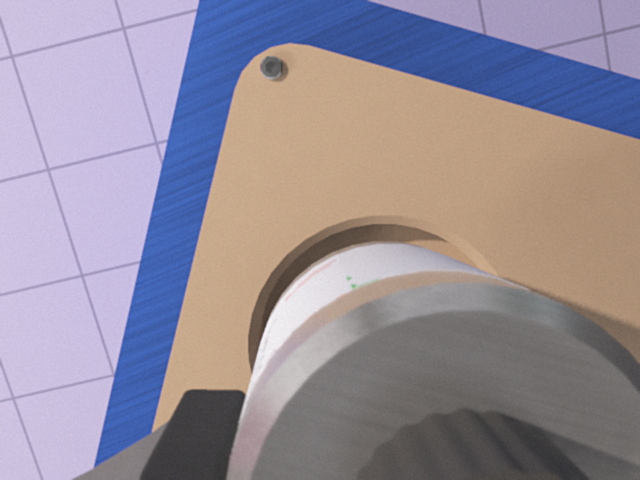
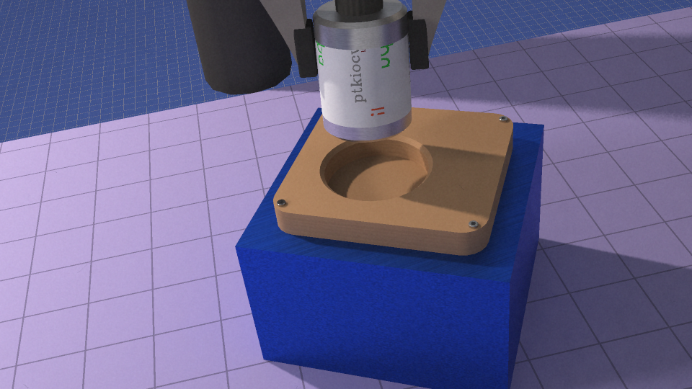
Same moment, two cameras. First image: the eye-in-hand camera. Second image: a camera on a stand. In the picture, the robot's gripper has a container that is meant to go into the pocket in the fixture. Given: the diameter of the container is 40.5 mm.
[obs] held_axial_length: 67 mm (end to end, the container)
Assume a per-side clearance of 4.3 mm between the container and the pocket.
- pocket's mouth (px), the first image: (382, 347)
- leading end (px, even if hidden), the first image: (382, 361)
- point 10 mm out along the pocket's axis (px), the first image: (387, 367)
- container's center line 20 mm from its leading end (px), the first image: (401, 398)
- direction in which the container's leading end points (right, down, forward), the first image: [-0.03, -0.07, 1.00]
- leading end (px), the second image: (367, 124)
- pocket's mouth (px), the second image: (375, 165)
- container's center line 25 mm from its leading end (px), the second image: (364, 73)
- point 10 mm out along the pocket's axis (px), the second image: (374, 148)
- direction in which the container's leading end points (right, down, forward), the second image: [0.08, 0.86, 0.50]
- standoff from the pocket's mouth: 19.9 mm
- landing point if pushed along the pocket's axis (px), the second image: (371, 159)
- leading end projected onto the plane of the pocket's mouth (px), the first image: (372, 323)

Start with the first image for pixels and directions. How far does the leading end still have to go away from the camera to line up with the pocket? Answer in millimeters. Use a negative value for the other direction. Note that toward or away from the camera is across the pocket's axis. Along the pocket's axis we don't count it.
5.4

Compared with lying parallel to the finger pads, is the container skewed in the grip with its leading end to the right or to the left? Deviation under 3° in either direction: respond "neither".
neither

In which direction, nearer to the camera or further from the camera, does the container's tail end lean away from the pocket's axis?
nearer

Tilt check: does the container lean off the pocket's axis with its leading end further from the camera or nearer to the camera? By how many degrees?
7° further

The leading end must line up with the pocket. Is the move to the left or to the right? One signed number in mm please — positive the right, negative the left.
0.6

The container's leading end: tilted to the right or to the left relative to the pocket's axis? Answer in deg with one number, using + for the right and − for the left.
-3
